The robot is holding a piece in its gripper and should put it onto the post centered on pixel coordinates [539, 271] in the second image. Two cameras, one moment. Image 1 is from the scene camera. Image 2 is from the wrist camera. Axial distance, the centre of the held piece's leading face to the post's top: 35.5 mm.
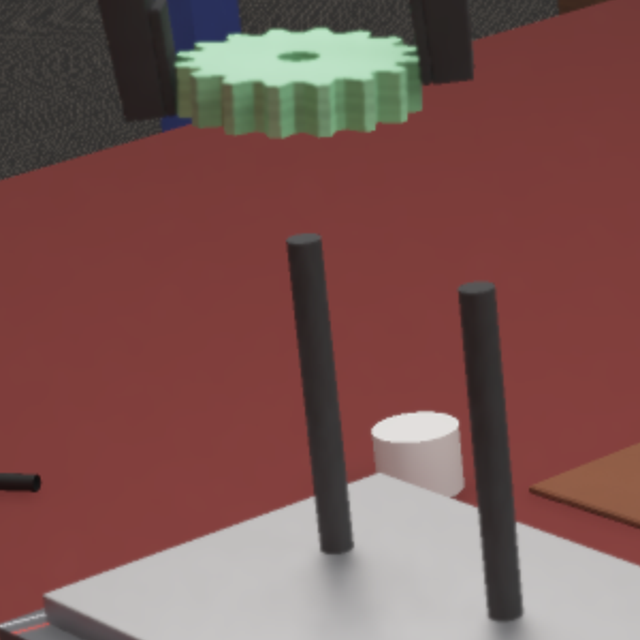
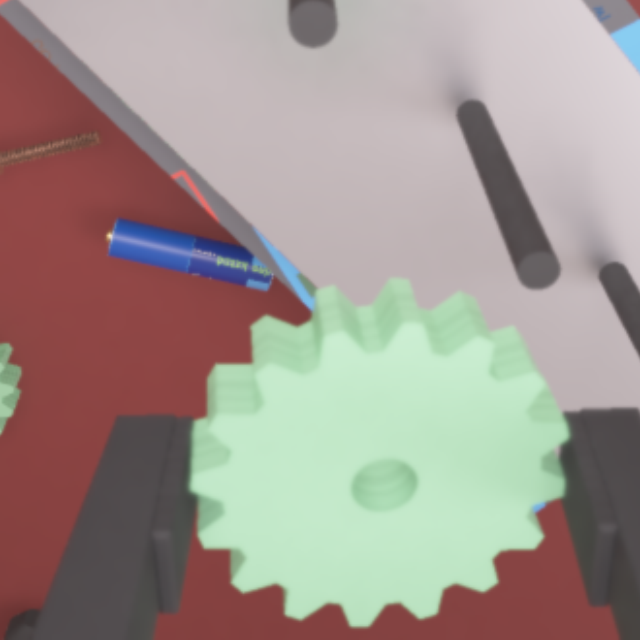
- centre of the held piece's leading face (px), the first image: (300, 107)
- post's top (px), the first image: (476, 287)
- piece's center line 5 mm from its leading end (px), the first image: (299, 79)
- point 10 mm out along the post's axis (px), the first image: (471, 233)
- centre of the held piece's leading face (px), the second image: (373, 433)
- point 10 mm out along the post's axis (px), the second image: (554, 306)
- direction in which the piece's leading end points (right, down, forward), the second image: [-0.12, -0.40, 0.91]
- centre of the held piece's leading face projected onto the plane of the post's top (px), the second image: (355, 280)
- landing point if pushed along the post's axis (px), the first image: (321, 300)
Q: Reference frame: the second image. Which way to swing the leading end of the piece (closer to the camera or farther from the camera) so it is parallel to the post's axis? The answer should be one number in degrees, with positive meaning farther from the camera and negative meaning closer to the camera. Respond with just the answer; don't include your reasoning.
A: 1
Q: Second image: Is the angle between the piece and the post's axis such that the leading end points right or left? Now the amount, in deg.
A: 4° left
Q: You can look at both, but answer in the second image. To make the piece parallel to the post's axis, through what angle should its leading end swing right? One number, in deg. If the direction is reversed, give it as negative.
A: 4
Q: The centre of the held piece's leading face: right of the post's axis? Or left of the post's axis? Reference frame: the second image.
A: left
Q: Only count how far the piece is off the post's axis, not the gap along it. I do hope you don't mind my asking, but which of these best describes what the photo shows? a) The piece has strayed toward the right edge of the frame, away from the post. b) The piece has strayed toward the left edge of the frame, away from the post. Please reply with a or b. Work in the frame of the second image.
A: b
